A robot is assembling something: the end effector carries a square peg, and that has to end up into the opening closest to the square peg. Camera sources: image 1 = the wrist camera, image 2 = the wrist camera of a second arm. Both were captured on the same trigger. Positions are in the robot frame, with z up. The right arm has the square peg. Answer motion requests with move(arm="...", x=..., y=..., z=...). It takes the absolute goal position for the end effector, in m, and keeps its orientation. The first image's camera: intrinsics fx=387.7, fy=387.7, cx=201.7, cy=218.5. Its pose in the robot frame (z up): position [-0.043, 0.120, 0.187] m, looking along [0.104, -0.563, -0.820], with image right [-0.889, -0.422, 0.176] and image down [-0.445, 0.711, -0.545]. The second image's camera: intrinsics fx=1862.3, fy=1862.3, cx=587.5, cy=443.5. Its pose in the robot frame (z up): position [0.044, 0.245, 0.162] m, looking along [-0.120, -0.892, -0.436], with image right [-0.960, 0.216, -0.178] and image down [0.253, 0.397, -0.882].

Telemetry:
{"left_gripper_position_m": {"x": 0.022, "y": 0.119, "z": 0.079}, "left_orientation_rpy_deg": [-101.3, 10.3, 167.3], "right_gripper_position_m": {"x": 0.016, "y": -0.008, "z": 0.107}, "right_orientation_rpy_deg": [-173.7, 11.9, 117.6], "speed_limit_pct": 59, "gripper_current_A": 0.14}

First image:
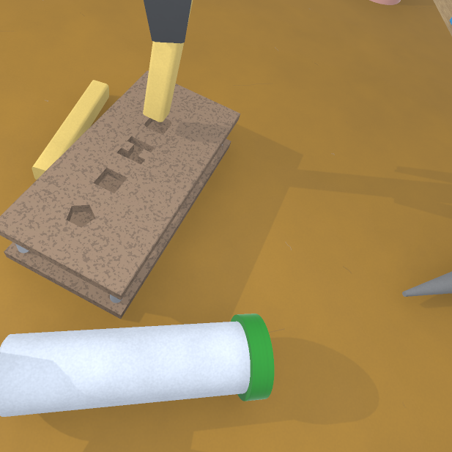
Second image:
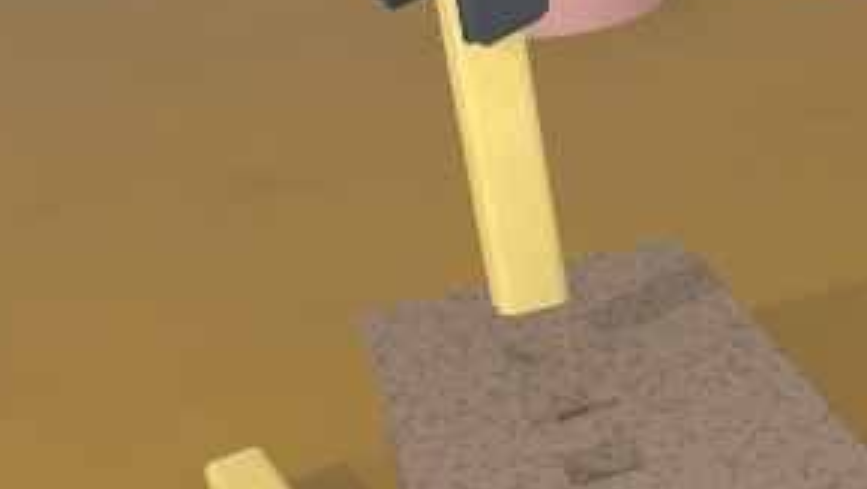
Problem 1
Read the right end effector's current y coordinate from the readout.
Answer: -0.008 m
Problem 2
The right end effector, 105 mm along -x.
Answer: move(arm="right", x=-0.089, y=-0.008, z=0.107)
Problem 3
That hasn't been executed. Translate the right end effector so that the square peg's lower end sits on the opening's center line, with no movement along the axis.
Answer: move(arm="right", x=0.016, y=-0.011, z=0.107)
